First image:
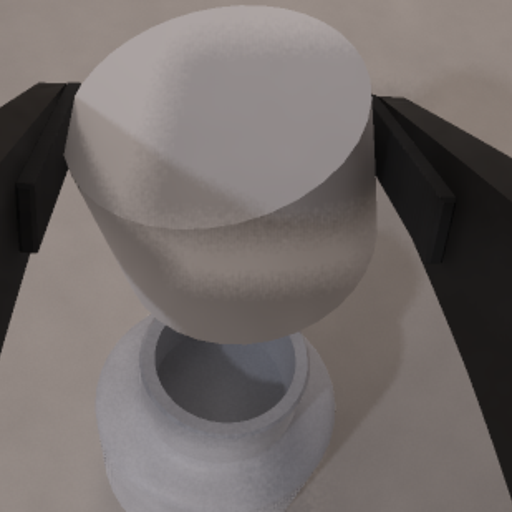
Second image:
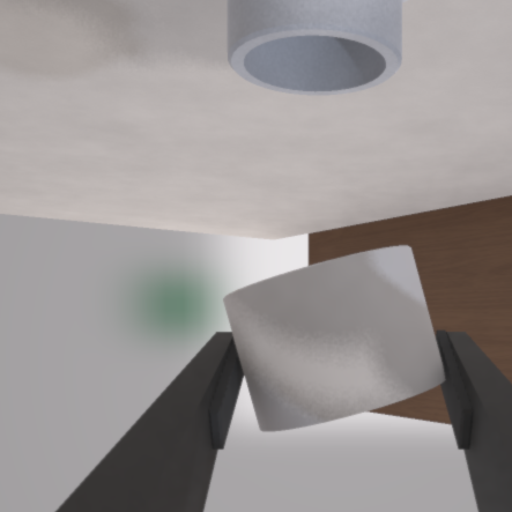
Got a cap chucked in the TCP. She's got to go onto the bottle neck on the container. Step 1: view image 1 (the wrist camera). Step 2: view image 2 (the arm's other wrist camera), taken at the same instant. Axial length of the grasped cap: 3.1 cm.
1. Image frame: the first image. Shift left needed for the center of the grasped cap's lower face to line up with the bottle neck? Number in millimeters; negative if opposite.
-0.5
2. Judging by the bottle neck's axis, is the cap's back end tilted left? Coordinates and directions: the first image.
Yes
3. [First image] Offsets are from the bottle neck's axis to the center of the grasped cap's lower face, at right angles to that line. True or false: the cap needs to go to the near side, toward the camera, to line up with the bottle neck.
True
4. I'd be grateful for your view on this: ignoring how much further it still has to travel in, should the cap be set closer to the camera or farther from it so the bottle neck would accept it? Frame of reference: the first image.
closer
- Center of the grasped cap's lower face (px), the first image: (248, 229)
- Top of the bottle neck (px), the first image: (225, 357)
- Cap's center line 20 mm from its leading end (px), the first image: (227, 152)
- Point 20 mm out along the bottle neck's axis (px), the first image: (234, 314)
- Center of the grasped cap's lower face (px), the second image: (316, 273)
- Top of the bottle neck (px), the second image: (315, 66)
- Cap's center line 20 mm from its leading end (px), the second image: (339, 356)
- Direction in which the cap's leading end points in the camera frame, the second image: [-0.27, -0.96, -0.05]
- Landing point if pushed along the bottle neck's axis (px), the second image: (316, 69)
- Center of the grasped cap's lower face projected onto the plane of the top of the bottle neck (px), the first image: (224, 351)
